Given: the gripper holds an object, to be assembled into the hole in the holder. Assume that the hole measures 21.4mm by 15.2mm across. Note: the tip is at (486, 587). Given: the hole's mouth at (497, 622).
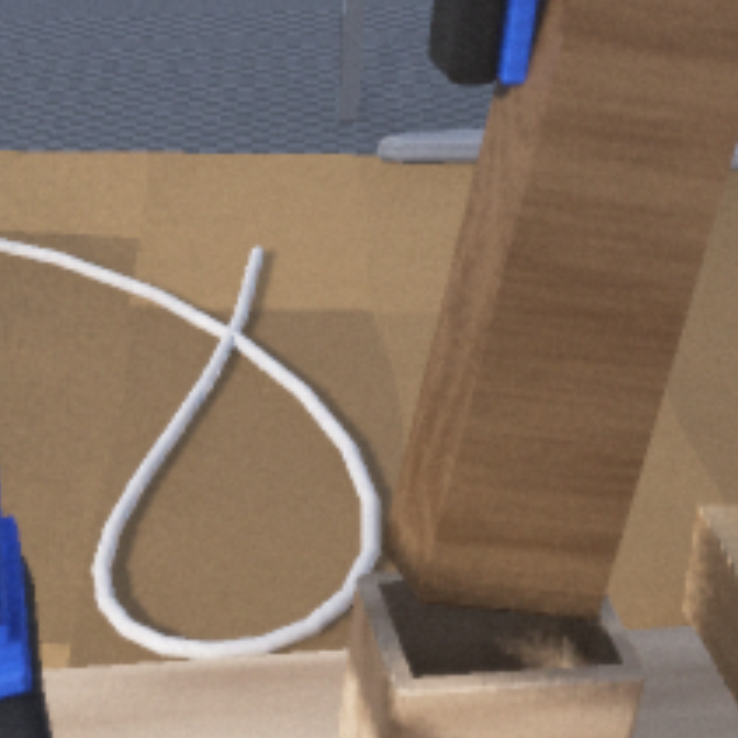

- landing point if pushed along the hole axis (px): (482, 613)

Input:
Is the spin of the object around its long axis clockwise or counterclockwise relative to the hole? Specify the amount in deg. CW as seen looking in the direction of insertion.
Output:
counterclockwise, 1°
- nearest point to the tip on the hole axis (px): (501, 595)

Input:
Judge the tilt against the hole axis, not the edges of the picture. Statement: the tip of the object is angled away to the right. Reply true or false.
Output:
false

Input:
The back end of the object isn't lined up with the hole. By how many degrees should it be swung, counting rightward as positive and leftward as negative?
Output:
-6°

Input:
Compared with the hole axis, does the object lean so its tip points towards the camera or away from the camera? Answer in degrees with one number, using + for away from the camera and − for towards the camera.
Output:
-17
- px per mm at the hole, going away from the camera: 6.1
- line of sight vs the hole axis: 51°

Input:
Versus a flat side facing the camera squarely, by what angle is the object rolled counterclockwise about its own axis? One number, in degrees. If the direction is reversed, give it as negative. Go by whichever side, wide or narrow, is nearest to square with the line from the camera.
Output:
25
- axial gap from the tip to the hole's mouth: 3.5 mm
